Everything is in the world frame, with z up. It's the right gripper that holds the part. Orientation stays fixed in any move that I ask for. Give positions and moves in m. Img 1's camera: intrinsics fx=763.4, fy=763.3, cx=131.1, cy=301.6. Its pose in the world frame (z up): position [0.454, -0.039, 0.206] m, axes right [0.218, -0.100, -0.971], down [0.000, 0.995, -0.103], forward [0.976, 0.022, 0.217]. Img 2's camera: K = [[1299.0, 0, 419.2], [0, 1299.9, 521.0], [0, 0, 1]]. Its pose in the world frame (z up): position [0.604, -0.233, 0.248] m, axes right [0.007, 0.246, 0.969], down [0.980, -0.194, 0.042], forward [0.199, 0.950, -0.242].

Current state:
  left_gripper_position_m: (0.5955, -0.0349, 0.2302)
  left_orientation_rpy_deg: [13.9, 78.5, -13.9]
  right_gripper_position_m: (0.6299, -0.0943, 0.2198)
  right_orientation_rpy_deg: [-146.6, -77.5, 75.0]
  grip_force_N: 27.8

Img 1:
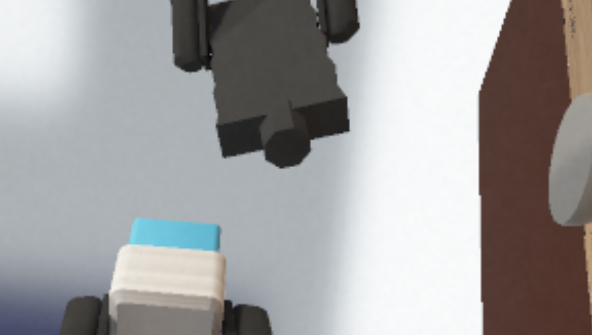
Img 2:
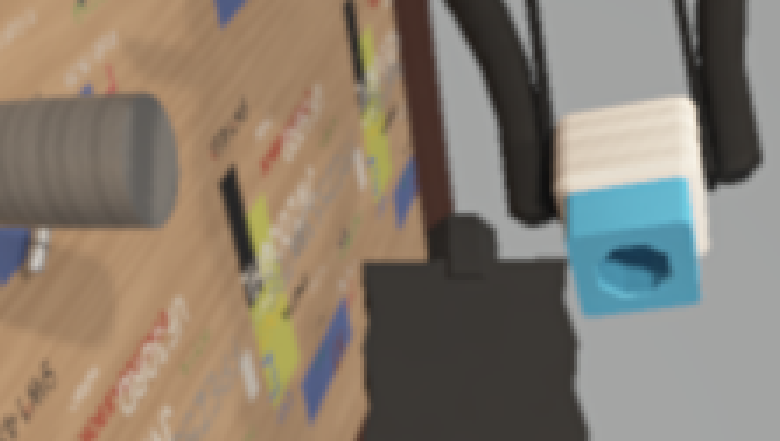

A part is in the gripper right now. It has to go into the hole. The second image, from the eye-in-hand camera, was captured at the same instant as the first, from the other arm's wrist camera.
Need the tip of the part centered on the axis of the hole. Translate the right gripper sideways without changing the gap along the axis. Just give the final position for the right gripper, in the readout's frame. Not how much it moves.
(0.6412, -0.0788, 0.2408)
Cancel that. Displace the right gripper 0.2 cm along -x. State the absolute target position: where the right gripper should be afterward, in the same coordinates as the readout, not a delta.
(0.6279, -0.0943, 0.2198)
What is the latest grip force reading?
27.8 N
